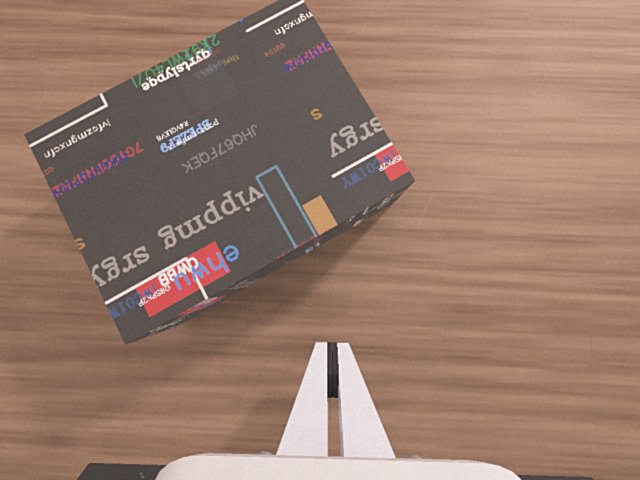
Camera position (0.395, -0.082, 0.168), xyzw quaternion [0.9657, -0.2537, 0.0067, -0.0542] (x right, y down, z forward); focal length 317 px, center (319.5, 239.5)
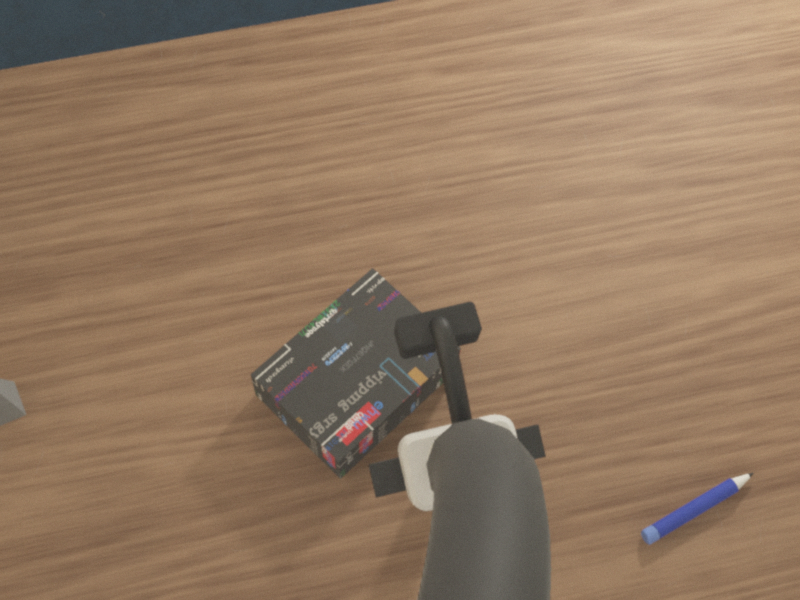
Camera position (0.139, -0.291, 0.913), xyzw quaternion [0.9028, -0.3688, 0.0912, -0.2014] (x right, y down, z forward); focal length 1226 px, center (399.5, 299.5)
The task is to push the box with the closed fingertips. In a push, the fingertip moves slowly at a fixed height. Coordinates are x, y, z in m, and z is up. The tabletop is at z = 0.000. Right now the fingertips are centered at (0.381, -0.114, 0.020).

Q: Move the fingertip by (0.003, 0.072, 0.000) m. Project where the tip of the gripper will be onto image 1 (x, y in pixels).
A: (261, 212)

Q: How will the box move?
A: It slides along with almost no turn.
